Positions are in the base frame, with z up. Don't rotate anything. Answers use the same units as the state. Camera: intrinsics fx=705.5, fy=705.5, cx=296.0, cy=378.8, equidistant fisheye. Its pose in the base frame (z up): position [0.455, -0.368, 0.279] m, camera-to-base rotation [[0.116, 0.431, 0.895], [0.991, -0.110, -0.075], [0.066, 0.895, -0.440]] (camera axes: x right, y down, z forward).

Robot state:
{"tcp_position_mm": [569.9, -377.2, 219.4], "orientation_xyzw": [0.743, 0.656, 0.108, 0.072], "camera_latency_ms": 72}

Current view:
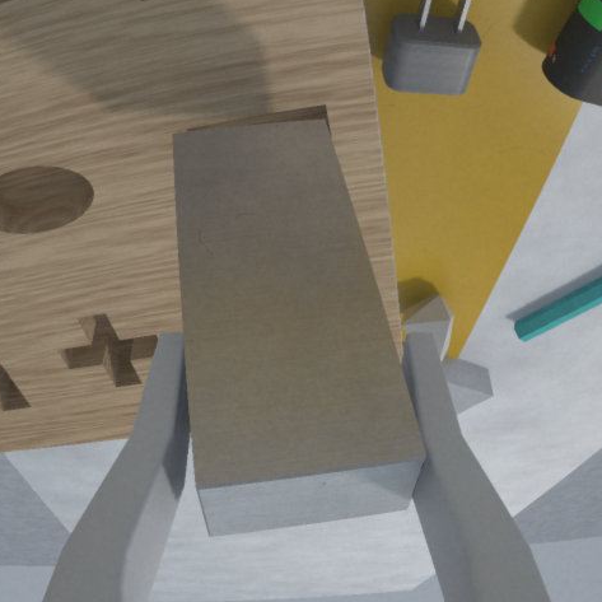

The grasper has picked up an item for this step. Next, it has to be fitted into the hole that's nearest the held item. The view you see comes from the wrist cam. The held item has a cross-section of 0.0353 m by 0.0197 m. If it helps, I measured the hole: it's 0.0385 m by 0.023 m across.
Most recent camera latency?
72 ms
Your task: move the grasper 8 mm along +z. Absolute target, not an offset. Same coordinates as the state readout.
[569.9, -377.2, 227.4]
